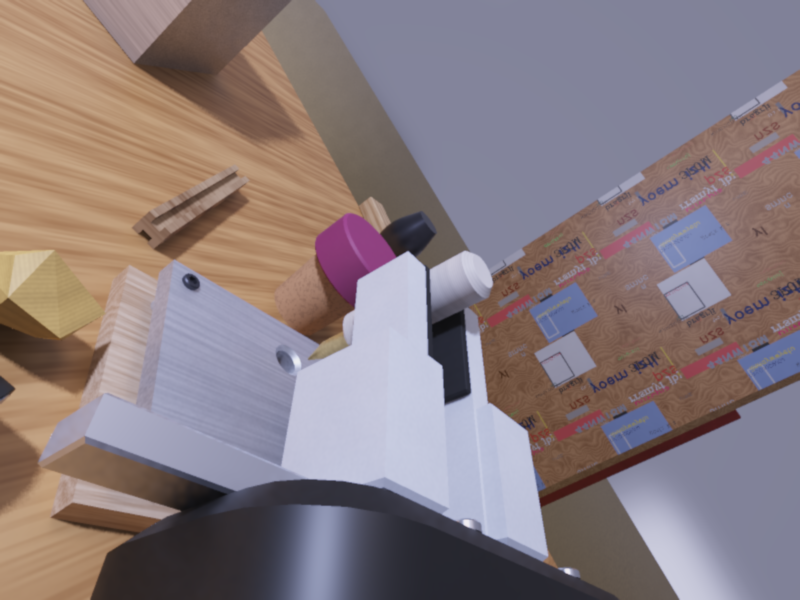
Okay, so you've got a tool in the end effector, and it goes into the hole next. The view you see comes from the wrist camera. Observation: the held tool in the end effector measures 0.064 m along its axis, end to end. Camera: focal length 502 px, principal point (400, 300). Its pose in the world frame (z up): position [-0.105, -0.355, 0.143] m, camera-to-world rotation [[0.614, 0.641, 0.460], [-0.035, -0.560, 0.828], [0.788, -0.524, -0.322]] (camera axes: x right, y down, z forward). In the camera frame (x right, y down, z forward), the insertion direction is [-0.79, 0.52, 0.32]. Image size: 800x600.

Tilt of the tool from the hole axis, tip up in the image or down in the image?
Up
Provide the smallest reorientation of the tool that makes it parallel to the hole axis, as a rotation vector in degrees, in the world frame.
[-11, 0, 0]
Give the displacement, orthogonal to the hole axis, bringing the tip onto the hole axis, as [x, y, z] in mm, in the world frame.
[-4.1, -0.7, 0.0]
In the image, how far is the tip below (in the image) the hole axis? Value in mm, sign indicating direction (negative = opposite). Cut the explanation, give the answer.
+3.3
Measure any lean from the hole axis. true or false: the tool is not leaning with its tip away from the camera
false
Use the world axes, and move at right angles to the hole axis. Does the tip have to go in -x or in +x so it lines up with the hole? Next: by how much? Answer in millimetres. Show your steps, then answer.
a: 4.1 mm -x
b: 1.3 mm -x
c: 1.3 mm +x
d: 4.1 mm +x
Move down in the image ≈ -3.3 mm, along [0.88, -0.47, 0.00]
Move away from the camera ≈ -2.6 mm, along [0.47, 0.88, 0.00]
x: -3.3 × 0.88 + -2.6 × 0.47 = -4.1 mm
=> a
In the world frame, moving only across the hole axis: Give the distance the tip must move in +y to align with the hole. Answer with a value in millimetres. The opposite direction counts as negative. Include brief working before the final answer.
Move down in the image ≈ -3.3 mm, along [0.88, -0.47, 0.00]
Move away from the camera ≈ -2.6 mm, along [0.47, 0.88, 0.00]
y: -3.3 × -0.47 + -2.6 × 0.88 = -0.7 mm
=> -0.7
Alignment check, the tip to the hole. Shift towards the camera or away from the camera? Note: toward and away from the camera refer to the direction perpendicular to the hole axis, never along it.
Towards
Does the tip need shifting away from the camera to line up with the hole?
No
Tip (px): (308, 359)
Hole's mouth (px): (288, 359)
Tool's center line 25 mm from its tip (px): (368, 329)
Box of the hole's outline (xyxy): [278, 348, 298, 371]
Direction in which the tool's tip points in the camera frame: [-0.78, 0.41, 0.48]
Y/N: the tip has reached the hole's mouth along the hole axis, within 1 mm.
No
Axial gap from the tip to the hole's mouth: 4.5 mm
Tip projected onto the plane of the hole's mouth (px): (298, 366)
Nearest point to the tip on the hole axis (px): (299, 352)
